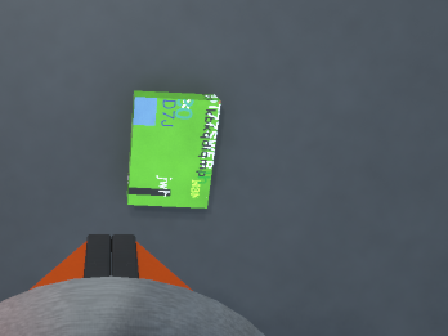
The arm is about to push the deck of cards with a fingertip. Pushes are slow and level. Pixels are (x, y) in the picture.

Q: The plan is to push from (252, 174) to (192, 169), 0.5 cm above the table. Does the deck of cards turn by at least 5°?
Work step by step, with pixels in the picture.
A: In the picture, it goes mostly left.
The center of mass is at (170, 150).
The push's line passes below the center of mass.
Pushing left, below the center of mass, turns it clockwise.
Answer: Yes
